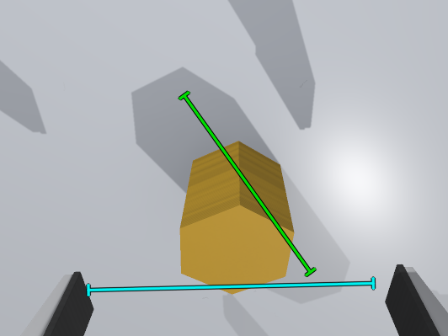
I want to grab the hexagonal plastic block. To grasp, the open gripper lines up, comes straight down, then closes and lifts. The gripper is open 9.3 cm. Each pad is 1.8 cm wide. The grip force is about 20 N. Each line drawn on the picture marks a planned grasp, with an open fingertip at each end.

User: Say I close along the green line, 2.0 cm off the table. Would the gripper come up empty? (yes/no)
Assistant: no
